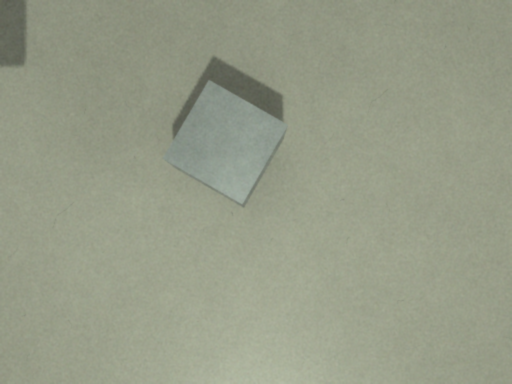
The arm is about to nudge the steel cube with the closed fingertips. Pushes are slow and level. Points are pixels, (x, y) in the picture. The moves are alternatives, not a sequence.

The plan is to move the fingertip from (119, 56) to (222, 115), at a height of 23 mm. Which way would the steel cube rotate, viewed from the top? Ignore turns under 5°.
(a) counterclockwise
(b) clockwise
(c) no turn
b

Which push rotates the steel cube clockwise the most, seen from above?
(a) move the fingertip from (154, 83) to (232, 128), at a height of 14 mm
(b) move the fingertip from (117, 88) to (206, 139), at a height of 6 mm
(a)

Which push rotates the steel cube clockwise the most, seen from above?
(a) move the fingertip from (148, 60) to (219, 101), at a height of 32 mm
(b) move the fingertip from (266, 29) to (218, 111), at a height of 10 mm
(a)
